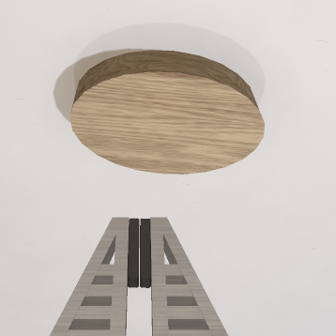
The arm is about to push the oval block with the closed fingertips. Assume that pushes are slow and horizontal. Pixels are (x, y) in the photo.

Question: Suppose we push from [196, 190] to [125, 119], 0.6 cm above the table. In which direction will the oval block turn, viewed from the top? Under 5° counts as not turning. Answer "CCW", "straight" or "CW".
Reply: CW
